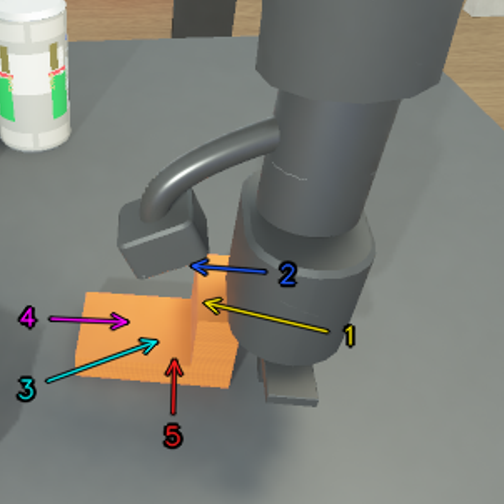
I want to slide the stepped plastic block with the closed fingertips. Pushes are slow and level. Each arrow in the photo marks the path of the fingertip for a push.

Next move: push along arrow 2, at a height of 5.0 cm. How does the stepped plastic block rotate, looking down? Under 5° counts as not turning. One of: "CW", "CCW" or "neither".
CCW

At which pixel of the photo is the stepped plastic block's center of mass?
(175, 328)

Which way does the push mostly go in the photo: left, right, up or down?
left
